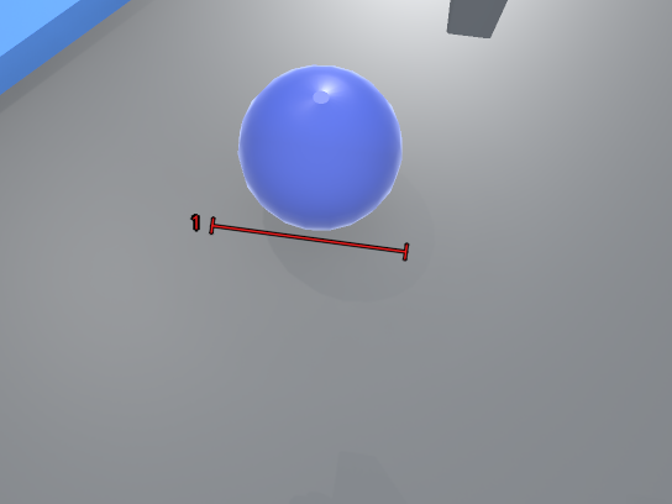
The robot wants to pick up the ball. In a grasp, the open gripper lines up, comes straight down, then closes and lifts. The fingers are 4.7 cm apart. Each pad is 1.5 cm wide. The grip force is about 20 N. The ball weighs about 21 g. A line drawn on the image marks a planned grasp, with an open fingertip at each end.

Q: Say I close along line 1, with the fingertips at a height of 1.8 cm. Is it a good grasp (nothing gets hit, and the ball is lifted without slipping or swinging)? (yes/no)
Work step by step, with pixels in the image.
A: Open fingertips: (212, 225) and (405, 251)
Way in: clear.
The fingers overlap it by 1.2 cm from their tips.
They only catch its edge, so the first finger pushes it aside.
Answer: no
